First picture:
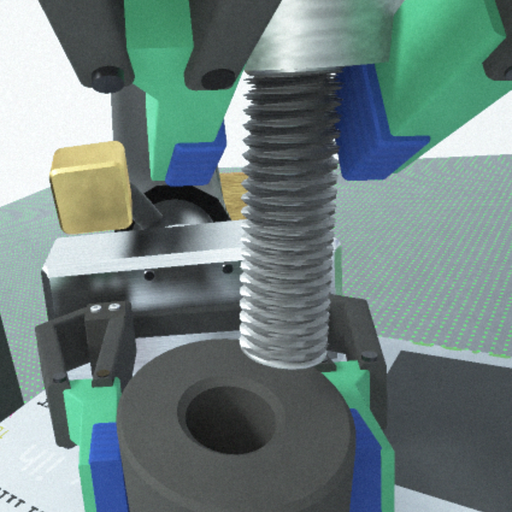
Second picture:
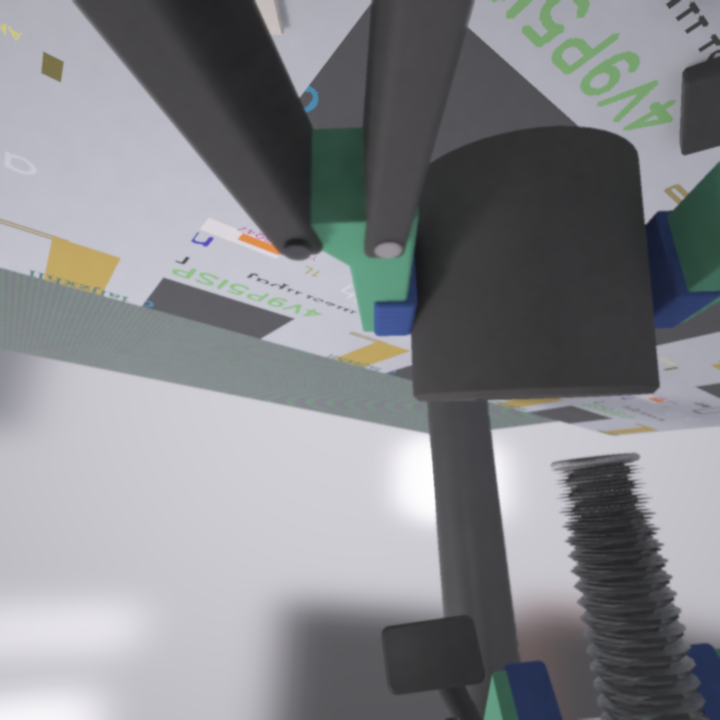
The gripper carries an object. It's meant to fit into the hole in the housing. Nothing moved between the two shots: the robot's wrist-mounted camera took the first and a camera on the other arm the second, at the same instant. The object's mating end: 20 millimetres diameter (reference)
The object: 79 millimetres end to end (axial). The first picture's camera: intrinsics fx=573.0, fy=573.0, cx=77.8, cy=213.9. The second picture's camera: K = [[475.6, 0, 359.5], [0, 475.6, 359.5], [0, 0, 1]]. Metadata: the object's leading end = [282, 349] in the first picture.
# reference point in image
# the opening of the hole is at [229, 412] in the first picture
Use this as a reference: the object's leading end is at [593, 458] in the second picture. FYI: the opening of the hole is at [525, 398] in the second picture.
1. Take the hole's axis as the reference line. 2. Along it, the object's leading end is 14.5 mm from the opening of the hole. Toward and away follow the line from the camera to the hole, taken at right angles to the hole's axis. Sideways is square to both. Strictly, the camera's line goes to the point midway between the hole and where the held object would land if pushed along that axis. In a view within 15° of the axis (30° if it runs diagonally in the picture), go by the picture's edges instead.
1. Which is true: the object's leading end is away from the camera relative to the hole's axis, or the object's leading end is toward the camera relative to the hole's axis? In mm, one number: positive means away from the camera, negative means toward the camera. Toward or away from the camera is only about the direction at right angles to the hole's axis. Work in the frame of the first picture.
+7.1
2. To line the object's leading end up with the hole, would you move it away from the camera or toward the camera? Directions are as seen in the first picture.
Toward
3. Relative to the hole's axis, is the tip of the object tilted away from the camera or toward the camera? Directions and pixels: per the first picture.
Toward
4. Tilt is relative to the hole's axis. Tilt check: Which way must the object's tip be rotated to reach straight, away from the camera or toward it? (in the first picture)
The tip must be rotated 11° away from the camera.
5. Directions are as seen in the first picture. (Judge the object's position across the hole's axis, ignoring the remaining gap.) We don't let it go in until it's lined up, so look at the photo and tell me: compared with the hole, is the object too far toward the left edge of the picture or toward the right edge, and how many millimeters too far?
Toward the right edge, 12.1 mm
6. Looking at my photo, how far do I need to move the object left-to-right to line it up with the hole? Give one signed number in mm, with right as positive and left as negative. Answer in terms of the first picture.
-12.1 mm
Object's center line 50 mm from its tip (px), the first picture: [290, 137]
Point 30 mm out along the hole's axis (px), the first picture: [225, 312]
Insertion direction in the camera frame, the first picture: [0.15, 0.88, 0.44]
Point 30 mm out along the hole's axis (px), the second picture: [533, 522]
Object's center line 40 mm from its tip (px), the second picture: [637, 650]
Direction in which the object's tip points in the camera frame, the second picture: [-0.09, -0.95, 0.29]
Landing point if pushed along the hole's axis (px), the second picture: [588, 396]
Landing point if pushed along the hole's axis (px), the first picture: [281, 394]
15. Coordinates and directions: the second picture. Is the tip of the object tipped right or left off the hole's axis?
Left
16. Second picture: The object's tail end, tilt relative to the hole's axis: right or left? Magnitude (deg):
Right, 8°
